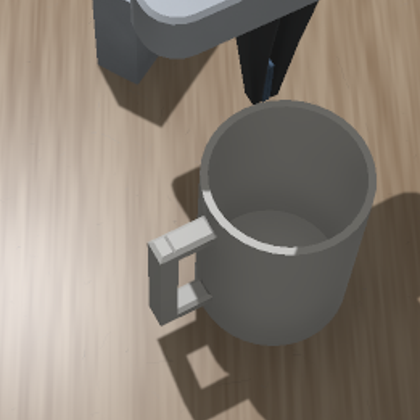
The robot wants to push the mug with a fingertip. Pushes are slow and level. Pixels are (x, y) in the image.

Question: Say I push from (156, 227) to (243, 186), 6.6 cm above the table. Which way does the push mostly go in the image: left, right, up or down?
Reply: right

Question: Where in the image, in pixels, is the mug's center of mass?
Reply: (266, 240)

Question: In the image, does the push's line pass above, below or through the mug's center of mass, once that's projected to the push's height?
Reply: Above it

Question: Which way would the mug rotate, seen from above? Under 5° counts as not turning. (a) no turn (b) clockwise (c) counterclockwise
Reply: b
